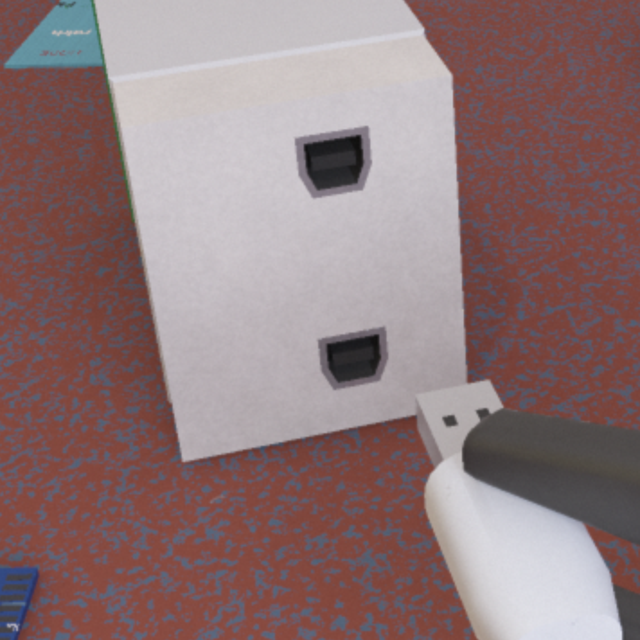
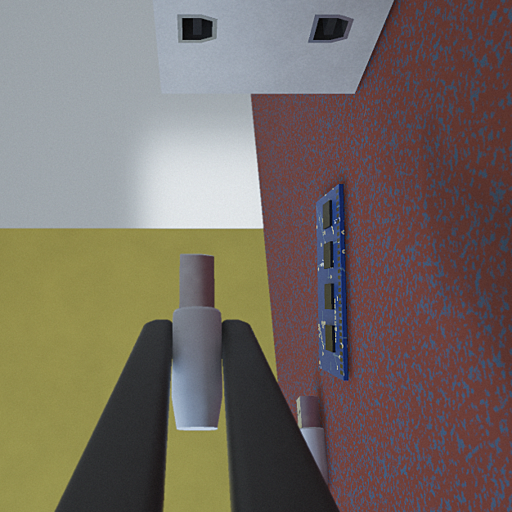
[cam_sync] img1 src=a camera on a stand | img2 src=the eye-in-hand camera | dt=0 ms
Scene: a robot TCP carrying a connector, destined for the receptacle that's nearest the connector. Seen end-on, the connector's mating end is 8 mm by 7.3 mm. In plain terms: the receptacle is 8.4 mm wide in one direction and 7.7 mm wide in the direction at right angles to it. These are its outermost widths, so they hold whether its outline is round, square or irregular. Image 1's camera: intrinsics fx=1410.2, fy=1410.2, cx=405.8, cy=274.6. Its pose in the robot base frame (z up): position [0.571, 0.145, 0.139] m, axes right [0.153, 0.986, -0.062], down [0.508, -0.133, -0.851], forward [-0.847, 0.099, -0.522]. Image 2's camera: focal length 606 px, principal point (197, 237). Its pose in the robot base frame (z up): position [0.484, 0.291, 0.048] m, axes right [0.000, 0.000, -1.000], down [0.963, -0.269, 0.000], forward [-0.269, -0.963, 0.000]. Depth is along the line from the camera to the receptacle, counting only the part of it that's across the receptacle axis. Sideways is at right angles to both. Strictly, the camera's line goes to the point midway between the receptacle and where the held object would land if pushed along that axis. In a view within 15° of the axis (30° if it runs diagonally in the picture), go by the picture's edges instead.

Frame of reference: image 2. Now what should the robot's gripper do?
It's lined up and straight, so slide it straight in.
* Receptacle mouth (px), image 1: (334, 163)
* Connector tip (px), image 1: (453, 413)
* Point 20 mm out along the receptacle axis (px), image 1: (365, 229)
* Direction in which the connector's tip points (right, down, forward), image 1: [-0.24, -0.49, 0.83]
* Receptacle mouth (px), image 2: (197, 29)
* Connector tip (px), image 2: (197, 259)
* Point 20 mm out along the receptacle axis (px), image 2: (197, 96)
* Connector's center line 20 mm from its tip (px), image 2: (197, 351)
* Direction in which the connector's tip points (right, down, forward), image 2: [0.00, -0.93, 0.36]
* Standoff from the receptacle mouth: 61.9 mm
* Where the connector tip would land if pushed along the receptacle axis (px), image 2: (197, 29)
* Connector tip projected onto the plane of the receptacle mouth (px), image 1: (334, 163)
